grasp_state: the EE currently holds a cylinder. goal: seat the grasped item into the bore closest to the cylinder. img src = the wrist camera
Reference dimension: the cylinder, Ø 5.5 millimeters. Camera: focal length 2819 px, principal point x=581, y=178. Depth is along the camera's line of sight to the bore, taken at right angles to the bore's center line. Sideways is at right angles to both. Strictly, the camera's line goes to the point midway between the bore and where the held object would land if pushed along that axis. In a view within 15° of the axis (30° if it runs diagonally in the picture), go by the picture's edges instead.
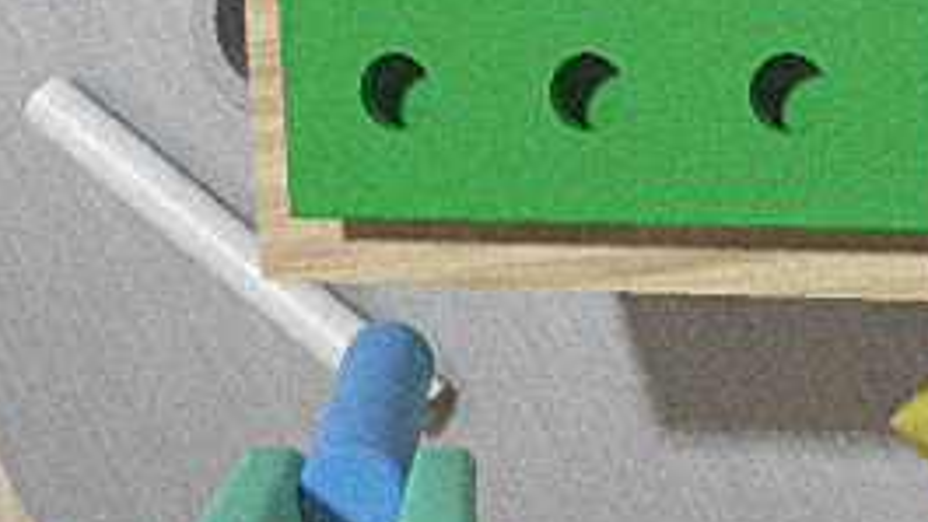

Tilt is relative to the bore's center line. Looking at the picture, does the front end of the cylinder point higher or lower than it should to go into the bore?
higher

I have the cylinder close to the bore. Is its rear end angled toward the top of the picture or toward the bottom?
Bottom

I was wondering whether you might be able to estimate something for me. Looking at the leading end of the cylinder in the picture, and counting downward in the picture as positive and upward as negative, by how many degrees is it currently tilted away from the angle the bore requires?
-10°

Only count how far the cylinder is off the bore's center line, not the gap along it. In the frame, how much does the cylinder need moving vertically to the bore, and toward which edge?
4.1 mm, toward the top edge

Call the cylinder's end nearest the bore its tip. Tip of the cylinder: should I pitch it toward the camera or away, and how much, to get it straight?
Toward, 17°

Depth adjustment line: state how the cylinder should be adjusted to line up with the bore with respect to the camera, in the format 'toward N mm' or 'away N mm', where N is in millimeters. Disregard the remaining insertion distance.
toward 4.1 mm
